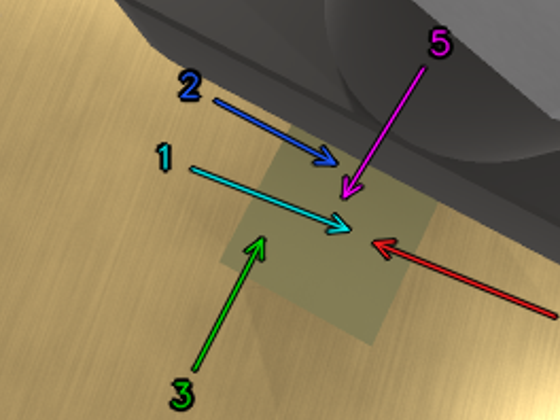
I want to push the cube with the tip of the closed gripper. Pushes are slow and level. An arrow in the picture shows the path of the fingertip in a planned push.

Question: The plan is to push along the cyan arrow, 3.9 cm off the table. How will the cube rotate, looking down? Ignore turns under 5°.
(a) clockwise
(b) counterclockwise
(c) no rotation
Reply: c
